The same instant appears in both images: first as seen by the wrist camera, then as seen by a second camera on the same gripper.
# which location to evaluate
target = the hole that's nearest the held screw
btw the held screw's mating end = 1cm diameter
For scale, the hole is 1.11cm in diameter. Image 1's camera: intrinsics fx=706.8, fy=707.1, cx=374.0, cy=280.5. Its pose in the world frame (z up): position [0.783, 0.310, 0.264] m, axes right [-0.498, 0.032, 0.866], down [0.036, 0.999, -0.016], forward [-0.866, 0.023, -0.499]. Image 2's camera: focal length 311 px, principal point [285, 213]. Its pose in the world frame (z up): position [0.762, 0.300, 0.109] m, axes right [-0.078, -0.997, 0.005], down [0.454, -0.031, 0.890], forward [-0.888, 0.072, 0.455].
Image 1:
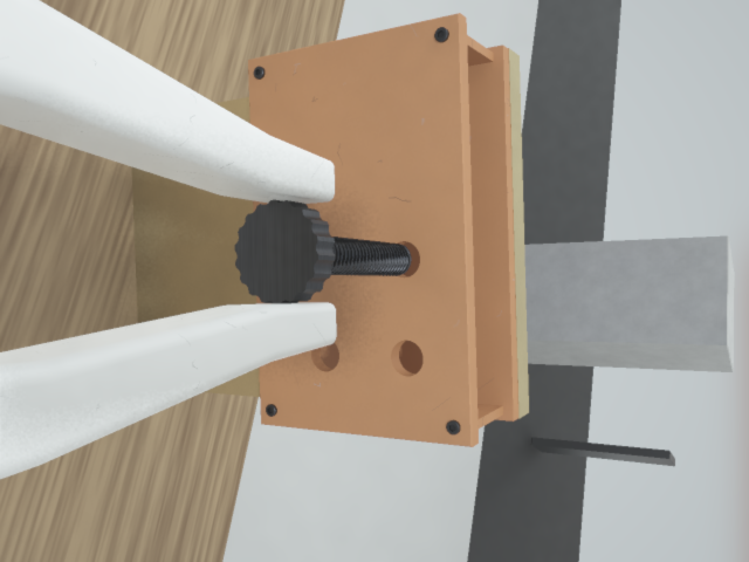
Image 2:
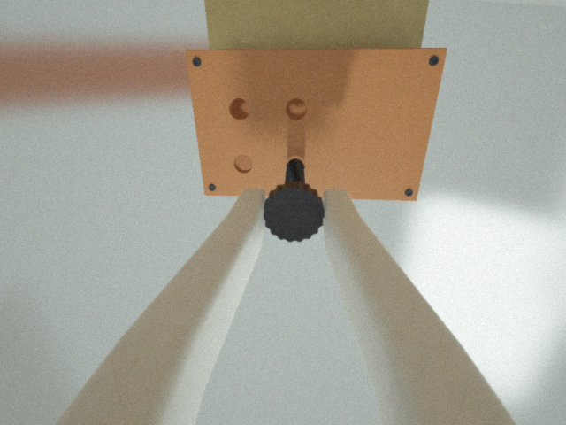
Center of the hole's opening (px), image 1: [403, 259]
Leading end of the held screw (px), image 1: [397, 259]
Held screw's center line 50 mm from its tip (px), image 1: [298, 253]
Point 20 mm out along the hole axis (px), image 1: [370, 260]
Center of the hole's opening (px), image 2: [295, 165]
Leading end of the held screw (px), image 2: [295, 166]
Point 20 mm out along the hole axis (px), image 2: [293, 177]
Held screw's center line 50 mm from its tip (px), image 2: [294, 205]
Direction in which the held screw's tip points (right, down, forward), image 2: [0.04, -0.46, 0.89]
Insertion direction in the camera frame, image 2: [0.08, -0.45, 0.89]
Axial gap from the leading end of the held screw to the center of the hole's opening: 3.7 mm
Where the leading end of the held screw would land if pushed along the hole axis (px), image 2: [295, 164]
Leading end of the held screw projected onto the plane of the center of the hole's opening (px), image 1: [403, 259]
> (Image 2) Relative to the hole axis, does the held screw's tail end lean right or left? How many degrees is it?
Right, 2 degrees
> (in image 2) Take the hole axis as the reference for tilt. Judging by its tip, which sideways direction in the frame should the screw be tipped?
Right
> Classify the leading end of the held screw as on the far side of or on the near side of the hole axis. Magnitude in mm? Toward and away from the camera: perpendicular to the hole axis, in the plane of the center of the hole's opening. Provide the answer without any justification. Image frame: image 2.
Near side, 0.2 mm
